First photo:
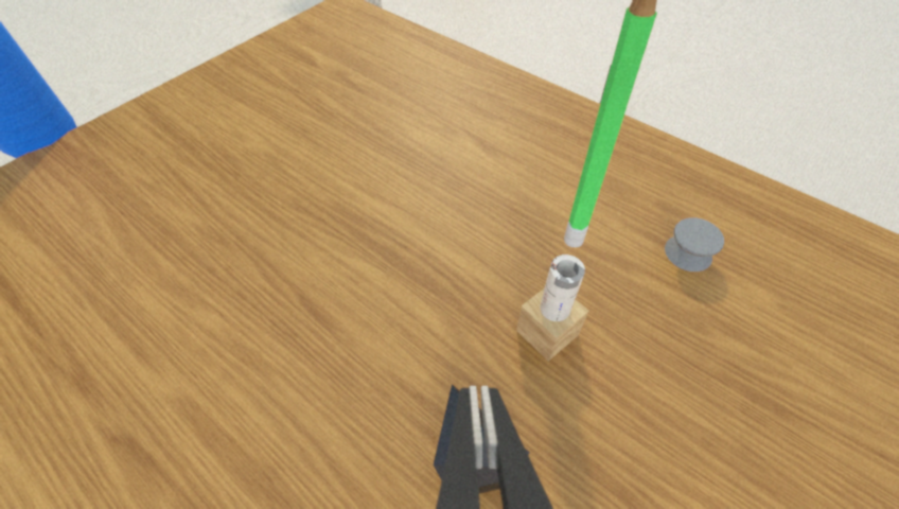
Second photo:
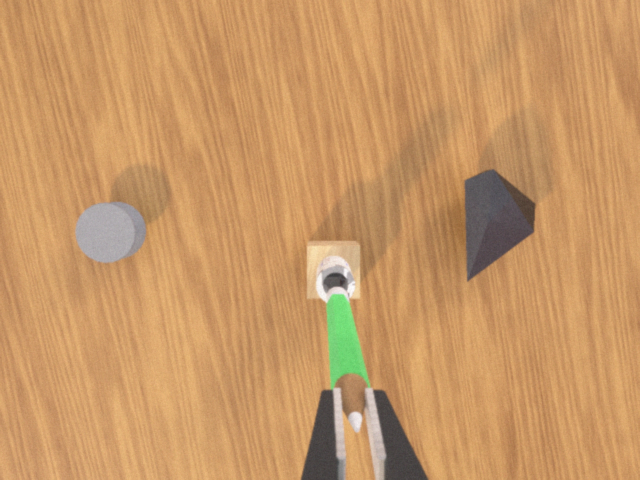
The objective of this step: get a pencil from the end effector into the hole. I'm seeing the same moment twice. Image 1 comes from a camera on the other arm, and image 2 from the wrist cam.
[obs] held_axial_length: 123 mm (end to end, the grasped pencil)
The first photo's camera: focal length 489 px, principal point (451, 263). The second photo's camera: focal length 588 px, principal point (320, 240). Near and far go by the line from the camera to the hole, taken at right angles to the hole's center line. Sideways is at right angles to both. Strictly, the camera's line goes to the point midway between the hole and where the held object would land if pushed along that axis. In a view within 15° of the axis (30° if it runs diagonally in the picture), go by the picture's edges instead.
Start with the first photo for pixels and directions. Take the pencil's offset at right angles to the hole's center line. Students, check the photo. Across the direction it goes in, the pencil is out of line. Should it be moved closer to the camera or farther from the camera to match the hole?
Closer

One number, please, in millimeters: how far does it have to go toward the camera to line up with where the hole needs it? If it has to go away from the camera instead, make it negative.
+1 mm

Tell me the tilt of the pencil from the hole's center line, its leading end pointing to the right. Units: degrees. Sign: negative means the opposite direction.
0
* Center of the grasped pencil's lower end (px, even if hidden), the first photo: (573, 241)
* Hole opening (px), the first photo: (567, 268)
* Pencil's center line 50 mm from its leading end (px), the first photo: (598, 155)
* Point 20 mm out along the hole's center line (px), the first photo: (575, 242)
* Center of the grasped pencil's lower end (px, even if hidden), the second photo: (337, 297)
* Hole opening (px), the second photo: (335, 285)
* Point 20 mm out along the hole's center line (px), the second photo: (337, 293)
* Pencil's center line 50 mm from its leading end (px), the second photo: (341, 329)
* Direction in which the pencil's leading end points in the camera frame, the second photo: [0.00, -0.10, 1.00]
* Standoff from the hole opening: 20 mm
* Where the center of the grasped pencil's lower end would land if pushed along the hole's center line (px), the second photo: (335, 288)
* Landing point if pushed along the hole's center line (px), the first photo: (565, 266)

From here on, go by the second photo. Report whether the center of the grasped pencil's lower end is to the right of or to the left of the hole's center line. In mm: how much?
0 mm
